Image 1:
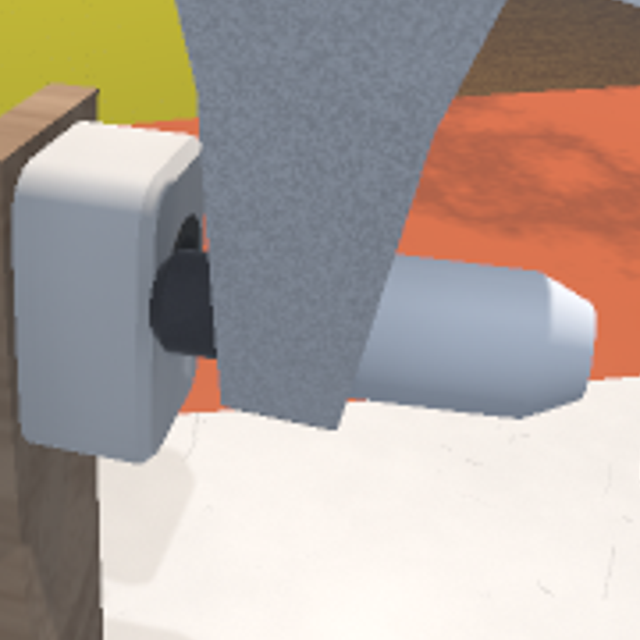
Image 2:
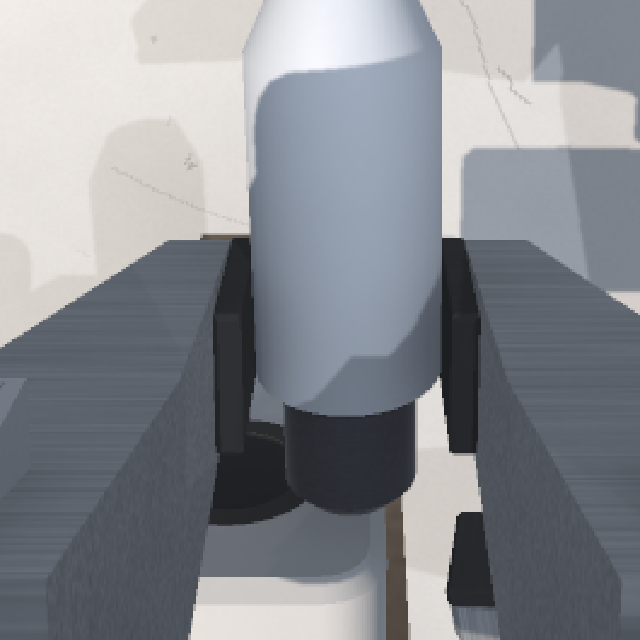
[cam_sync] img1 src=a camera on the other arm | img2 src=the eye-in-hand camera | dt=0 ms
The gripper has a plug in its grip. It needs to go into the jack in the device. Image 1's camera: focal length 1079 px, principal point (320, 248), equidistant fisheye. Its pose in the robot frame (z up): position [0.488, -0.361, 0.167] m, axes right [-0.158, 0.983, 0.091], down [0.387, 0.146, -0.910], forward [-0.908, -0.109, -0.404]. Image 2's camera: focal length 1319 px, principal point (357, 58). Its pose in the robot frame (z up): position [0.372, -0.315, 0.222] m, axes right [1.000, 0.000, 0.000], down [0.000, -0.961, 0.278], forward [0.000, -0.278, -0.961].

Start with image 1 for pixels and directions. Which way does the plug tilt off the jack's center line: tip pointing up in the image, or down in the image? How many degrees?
2° down

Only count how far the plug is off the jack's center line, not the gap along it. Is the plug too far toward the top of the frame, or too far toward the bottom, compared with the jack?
Too far toward the bottom

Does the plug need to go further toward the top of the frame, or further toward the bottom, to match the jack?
Further toward the top

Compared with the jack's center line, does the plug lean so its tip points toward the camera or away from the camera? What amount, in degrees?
0°

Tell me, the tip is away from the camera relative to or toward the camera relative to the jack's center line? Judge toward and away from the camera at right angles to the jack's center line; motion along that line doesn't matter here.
Toward

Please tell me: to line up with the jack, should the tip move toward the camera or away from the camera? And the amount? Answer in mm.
13 mm away
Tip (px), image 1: (159, 298)
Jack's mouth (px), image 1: (182, 282)
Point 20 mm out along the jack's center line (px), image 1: (326, 305)
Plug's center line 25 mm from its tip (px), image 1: (357, 324)
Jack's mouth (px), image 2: (233, 469)
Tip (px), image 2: (351, 486)
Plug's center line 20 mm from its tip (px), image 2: (347, 309)
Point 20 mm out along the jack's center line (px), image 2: (228, 293)
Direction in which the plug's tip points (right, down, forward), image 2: [0.02, 0.95, 0.30]
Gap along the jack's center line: 0 mm
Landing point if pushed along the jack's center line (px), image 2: (351, 489)
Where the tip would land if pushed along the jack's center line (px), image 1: (157, 298)

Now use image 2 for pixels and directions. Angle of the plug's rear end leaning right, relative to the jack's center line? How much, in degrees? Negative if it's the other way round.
-1

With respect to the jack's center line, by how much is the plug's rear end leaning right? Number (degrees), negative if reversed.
-1
